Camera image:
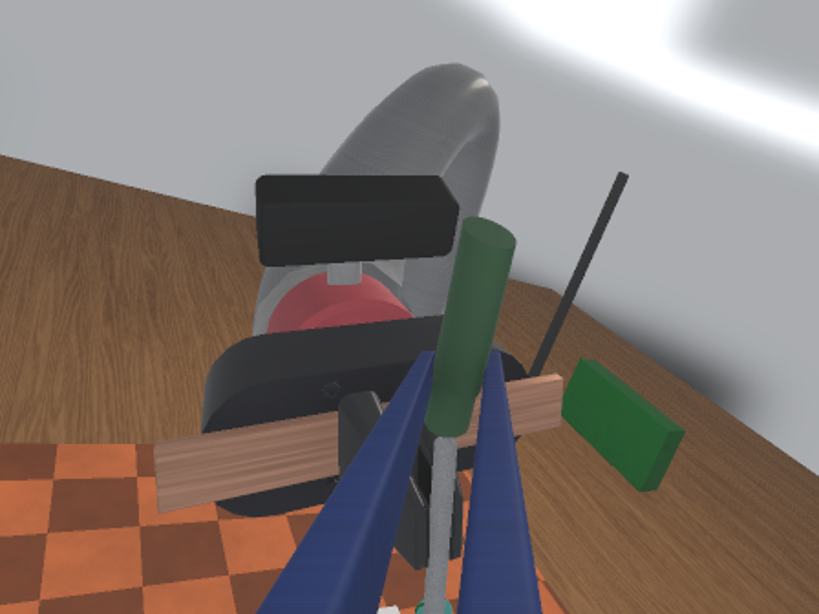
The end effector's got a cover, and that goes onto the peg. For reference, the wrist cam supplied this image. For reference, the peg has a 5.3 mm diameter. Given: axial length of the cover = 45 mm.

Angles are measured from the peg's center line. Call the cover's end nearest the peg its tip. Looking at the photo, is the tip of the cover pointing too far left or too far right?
It's pointing too far left.

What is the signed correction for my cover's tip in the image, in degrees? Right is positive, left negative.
6.9°

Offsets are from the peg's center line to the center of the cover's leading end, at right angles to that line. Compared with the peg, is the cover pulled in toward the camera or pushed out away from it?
Pulled in

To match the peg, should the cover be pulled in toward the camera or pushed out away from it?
Pushed out

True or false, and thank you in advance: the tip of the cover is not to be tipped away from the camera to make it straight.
True

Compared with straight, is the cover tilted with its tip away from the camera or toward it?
It's tilted with its tip away from the camera.

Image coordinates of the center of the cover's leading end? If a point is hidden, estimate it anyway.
(446, 422)

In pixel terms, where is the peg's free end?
(445, 442)

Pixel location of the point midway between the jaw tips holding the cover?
(461, 360)

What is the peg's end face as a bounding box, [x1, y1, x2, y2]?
[434, 435, 457, 450]

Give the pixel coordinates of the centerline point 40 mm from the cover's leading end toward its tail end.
(484, 254)

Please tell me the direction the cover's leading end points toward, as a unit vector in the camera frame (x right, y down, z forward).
[-0.22, 0.92, 0.34]

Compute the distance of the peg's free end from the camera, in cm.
14.1 cm

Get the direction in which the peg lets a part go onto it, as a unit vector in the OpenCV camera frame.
[-0.09, 0.96, 0.28]

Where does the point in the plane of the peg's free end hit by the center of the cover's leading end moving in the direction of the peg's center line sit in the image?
(443, 461)

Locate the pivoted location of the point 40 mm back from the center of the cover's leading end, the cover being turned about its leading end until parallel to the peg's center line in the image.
(459, 245)
